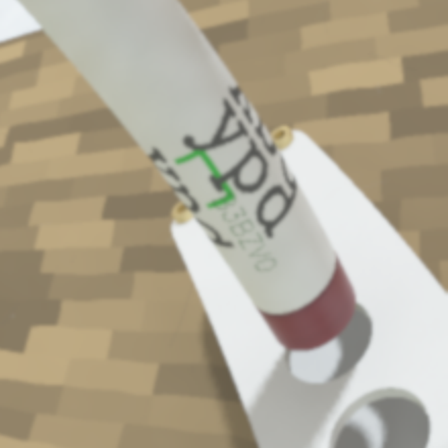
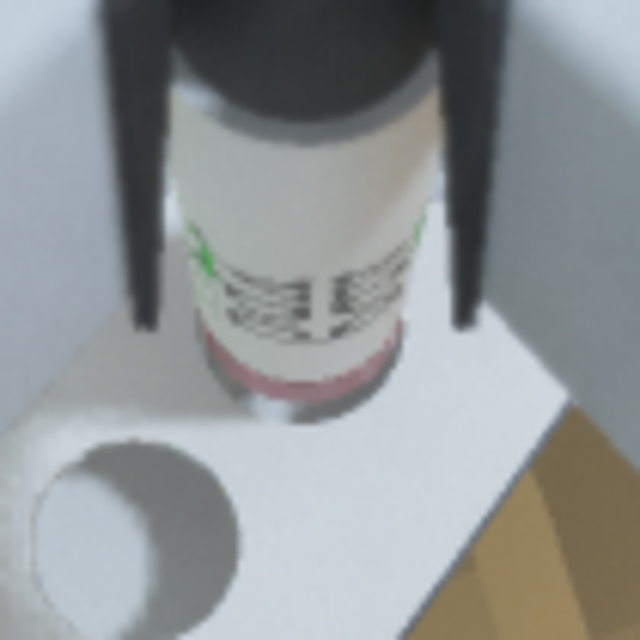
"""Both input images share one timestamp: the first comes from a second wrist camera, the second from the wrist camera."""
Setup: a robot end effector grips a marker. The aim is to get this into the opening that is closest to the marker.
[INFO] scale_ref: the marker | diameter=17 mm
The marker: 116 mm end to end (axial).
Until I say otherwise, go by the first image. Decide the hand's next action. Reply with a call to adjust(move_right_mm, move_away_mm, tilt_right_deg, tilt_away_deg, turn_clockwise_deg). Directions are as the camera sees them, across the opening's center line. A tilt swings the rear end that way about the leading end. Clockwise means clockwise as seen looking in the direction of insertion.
adjust(-0.1, 0.1, 0, -1, 0)
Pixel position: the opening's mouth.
(328, 339)
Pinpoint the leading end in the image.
(315, 314)
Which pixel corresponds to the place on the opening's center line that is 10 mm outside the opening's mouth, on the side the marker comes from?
(310, 306)
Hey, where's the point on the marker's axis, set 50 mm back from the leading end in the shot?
(175, 97)
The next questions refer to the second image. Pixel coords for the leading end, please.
(301, 306)
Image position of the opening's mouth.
(301, 322)
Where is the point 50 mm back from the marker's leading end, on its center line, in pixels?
(303, 143)
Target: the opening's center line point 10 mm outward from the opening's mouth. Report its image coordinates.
(301, 299)
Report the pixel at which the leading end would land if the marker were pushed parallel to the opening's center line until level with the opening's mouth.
(301, 323)
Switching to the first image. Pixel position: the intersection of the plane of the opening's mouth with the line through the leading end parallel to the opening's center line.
(328, 339)
